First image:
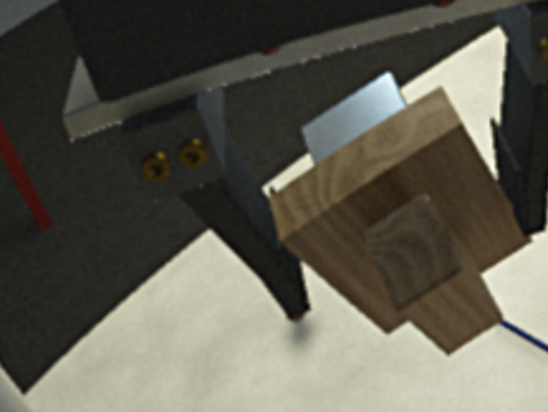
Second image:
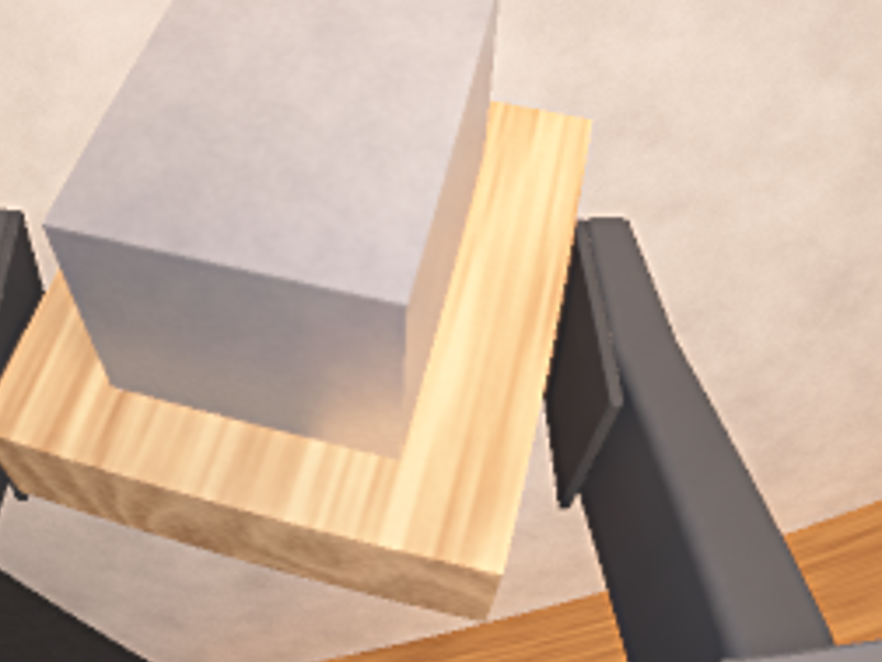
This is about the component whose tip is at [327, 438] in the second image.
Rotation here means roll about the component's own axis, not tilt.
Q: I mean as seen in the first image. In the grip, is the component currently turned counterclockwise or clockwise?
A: counterclockwise
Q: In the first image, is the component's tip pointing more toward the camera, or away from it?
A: toward
